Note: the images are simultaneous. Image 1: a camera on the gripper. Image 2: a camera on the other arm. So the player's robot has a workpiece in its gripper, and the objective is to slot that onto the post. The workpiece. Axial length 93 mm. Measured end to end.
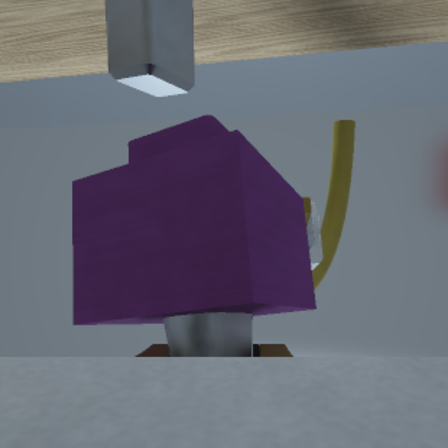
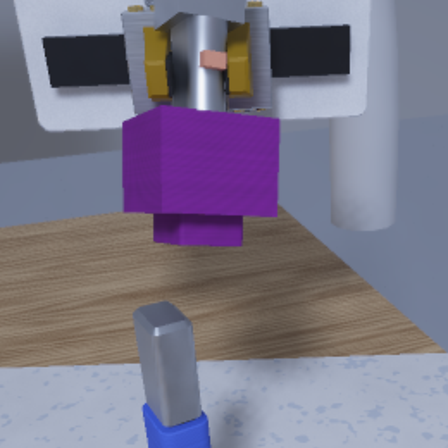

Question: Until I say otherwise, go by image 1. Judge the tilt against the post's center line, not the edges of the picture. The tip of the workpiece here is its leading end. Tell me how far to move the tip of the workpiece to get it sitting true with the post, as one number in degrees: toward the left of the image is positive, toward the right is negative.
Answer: -2°
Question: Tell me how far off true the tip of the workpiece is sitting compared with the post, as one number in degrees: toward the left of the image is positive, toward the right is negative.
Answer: 2°
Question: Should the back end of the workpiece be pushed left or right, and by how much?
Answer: Left, 2°
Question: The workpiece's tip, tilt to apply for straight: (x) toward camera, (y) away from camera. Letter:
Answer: x
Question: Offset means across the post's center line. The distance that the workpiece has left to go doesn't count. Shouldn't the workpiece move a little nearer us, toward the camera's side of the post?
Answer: No
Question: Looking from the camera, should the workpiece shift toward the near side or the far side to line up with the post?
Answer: Far side
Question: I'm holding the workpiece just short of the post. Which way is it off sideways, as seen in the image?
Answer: Right.
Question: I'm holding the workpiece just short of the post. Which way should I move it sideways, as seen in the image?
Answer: Left.
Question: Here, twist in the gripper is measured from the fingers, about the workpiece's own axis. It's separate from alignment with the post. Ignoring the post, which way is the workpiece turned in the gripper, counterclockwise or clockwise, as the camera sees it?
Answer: It's turned counterclockwise in the gripper.
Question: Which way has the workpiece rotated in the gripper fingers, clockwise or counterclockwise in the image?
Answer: Counterclockwise
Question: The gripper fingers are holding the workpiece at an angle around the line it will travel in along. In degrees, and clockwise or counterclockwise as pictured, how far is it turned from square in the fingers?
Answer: 24 degrees, counterclockwise
